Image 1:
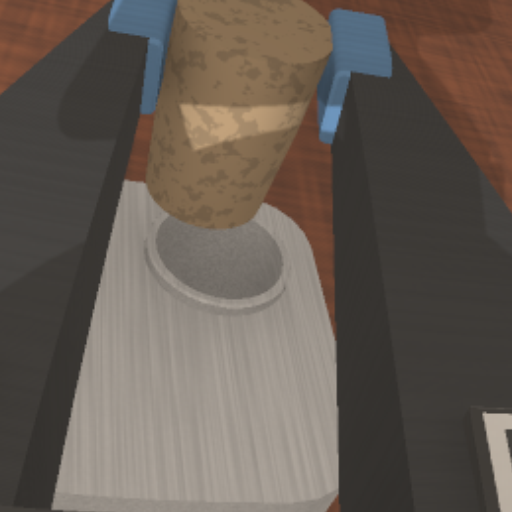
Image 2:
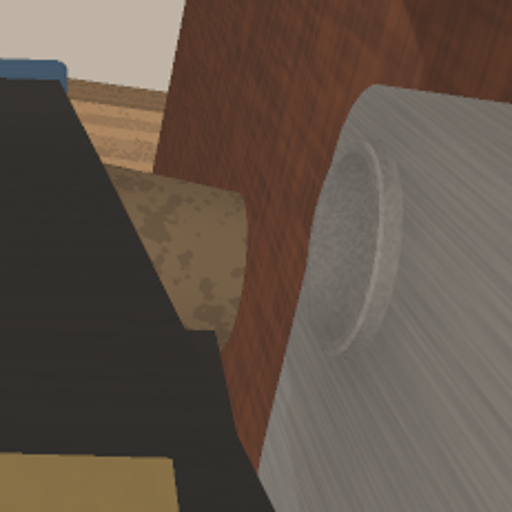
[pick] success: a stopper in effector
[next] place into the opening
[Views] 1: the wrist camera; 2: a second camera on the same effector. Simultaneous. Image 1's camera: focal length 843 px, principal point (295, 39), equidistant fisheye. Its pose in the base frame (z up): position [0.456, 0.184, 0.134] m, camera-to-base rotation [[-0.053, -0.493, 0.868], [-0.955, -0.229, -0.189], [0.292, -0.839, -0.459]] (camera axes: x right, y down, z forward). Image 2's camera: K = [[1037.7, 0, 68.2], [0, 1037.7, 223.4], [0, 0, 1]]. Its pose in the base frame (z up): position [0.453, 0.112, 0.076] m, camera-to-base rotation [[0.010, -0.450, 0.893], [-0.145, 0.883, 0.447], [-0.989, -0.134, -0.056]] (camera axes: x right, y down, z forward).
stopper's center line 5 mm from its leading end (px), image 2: (183, 266)
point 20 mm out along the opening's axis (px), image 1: (252, 158)
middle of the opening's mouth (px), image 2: (339, 246)
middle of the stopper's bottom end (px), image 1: (203, 187)
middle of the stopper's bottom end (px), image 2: (225, 271)
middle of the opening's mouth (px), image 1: (220, 250)
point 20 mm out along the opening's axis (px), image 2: (164, 222)
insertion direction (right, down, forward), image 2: [0.99, 0.13, 0.06]
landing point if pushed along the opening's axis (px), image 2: (325, 285)
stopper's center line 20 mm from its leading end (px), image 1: (236, 84)
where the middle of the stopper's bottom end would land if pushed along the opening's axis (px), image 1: (187, 240)
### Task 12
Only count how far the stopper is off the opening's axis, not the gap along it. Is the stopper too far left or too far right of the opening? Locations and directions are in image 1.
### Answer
left
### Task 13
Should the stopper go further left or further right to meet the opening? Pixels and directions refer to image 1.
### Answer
right
